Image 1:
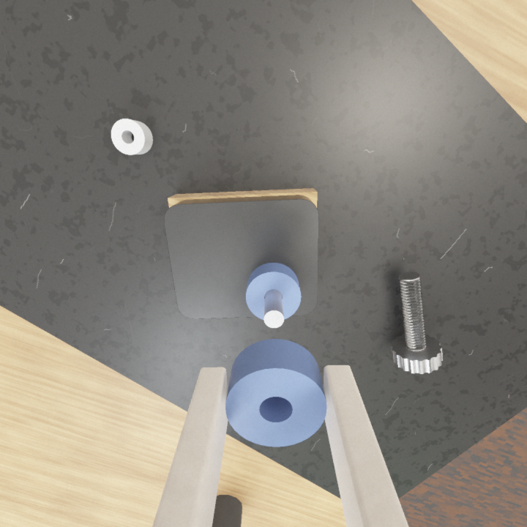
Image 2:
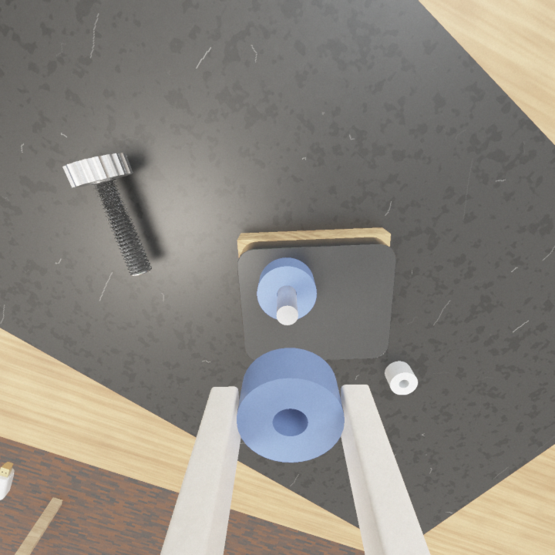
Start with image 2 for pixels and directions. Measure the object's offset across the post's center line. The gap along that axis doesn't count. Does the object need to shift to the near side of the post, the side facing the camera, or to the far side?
near
